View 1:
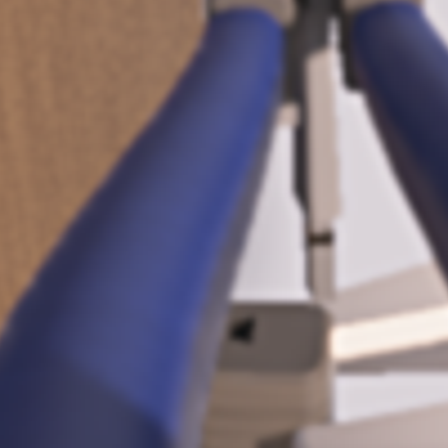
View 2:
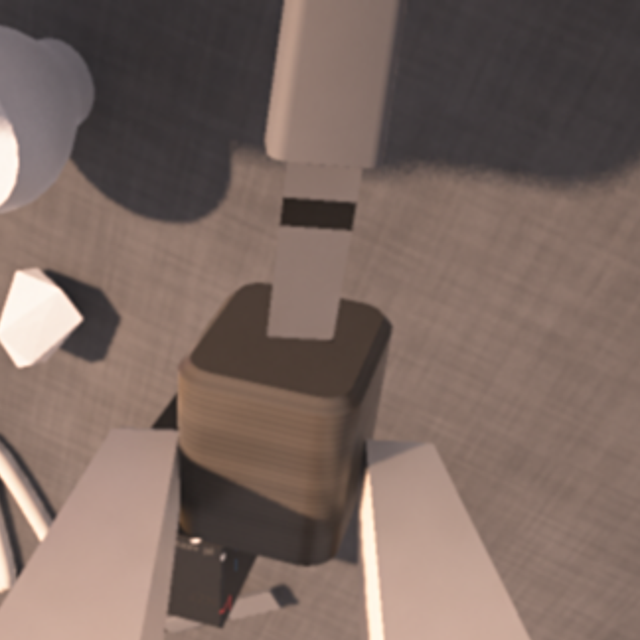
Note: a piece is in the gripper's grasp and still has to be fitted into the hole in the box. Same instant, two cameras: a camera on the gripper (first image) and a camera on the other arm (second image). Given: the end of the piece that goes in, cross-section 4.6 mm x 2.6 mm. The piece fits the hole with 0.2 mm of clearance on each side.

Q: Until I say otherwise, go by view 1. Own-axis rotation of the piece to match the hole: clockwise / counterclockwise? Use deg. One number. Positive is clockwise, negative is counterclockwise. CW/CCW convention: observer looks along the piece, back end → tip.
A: 21
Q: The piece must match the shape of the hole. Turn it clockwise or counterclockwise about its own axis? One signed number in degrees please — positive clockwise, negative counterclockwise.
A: 21
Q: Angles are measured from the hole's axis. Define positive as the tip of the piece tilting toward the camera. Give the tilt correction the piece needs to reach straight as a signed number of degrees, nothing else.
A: -3
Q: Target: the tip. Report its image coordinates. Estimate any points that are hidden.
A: (319, 292)
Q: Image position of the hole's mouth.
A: (241, 329)
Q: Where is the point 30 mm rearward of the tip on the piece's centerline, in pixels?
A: (312, 58)
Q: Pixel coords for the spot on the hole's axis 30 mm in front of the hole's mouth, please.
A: (223, 111)
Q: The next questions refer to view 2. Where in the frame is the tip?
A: (298, 329)
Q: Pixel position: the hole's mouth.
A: (308, 326)
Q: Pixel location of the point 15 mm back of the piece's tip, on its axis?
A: (330, 101)
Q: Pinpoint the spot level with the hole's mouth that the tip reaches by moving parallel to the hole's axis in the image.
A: (292, 387)
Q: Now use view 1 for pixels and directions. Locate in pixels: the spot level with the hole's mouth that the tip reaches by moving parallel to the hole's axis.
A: (320, 324)
